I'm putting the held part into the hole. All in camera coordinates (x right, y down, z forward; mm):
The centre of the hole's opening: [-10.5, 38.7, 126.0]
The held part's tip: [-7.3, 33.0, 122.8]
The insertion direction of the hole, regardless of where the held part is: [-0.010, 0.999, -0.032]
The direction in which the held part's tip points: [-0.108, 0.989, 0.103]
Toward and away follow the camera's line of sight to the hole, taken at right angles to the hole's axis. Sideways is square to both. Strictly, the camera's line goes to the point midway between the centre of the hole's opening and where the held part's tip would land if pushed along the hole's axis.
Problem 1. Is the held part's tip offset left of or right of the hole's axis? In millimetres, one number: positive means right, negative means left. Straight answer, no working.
2.9
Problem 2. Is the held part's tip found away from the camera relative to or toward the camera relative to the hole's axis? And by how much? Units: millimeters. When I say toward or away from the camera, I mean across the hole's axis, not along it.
3.6 mm toward
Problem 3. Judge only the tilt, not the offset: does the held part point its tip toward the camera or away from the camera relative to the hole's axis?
Away
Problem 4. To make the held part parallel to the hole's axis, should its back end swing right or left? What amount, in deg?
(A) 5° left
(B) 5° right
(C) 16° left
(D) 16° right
A
